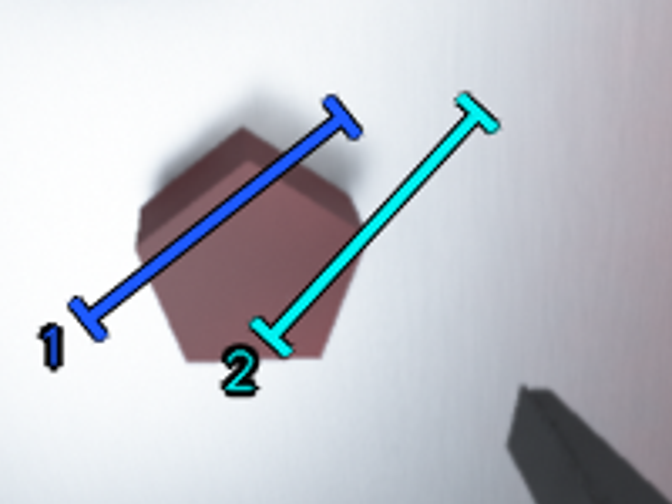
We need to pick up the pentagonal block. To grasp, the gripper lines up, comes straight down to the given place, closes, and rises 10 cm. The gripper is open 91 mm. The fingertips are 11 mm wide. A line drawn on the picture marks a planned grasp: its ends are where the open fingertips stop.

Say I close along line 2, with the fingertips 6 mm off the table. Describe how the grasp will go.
A finger catches its edge, and pushes it aside.
